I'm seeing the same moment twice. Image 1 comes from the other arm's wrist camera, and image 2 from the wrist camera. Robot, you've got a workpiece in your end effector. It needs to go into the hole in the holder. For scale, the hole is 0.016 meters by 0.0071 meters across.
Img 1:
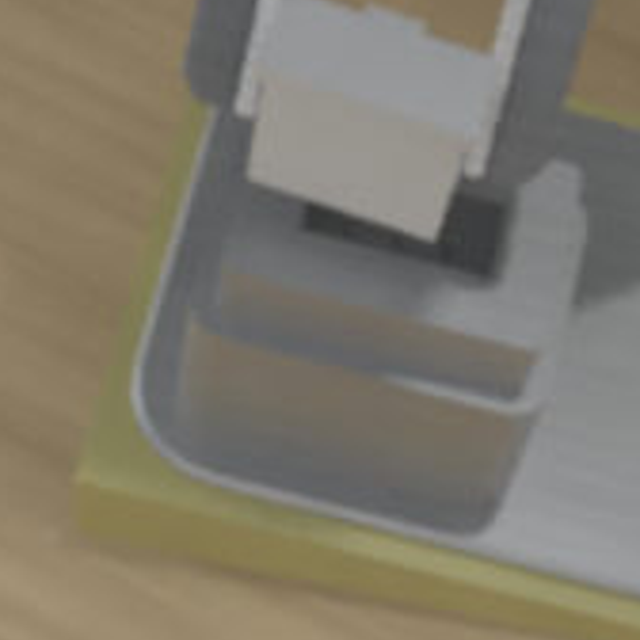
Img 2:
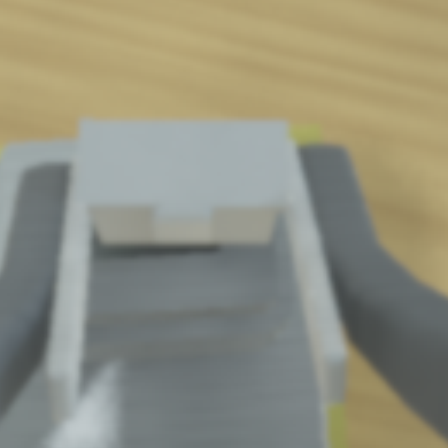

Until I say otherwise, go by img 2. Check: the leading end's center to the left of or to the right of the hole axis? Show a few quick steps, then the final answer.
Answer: Leading end at [185, 209], hole at [137, 222]
Gap along the axis ≈ 4.1 mm
Pushed straight in, it lands at [186, 218]
Its miss has a component of 49.5 px to the right
Scale that way ≈ 10.27 px/mm
Offset = 49.5 / 10.27 = 4.8 mm
Answer: right

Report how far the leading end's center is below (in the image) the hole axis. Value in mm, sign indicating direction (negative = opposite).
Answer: -0.2

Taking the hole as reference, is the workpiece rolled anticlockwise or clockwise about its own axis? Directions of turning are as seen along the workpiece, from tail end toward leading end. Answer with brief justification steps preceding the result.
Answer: Across its leading end, its midline runs from [103, 208] to [268, 209]
Matched to the hole, that would run from [103, 214] to [268, 203]
So it's rolled about 4° clockwise
Answer: clockwise

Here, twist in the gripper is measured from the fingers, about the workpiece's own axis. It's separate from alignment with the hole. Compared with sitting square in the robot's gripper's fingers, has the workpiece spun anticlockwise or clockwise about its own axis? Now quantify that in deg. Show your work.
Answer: Across its leading end, its midline runs from [103, 208] to [268, 209]
Square in the fingers, that would run from [103, 214] to [268, 203]
So it's rolled about 4° clockwise
Answer: 4 degrees clockwise
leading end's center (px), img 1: [352, 176]
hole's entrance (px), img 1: [404, 217]
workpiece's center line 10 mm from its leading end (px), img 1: [368, 111]
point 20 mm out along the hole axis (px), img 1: [441, 85]
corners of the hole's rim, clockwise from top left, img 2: [54, 192], [216, 181], [221, 251], [56, 262]
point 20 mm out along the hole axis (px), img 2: [124, 172]
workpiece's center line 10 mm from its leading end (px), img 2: [184, 183]
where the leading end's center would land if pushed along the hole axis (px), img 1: [346, 202]
